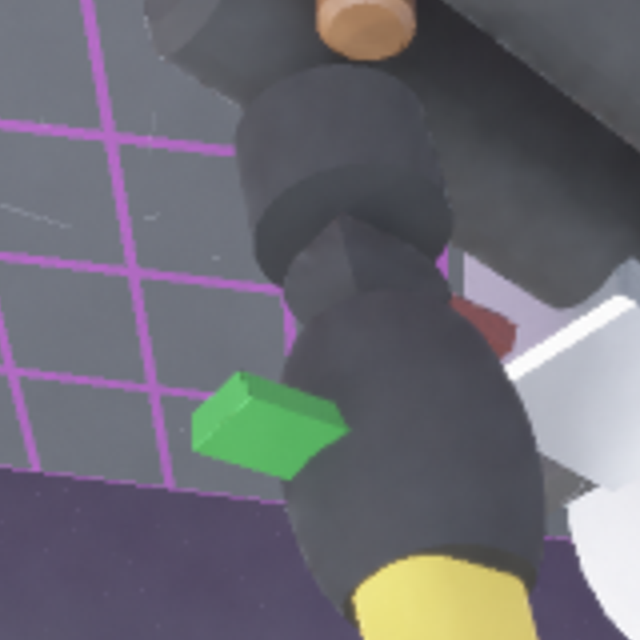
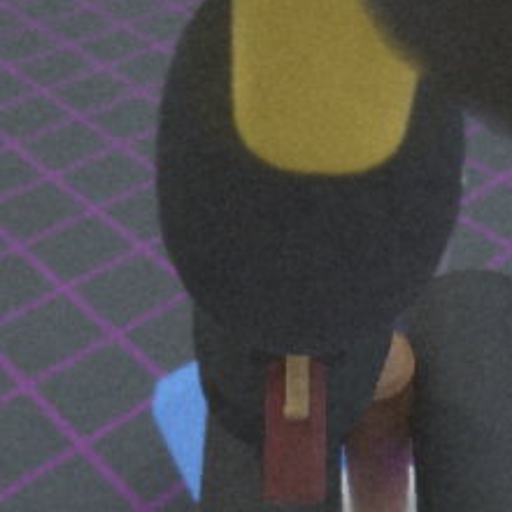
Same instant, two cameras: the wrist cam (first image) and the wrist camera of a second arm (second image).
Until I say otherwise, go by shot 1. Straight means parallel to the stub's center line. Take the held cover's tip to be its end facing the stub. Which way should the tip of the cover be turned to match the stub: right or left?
Right

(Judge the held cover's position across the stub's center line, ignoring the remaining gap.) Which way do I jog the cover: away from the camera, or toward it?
toward

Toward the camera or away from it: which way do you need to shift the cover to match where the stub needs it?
Toward

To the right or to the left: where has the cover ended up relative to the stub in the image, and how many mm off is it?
To the left, 2.8 mm

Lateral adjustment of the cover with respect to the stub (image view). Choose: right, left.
Right
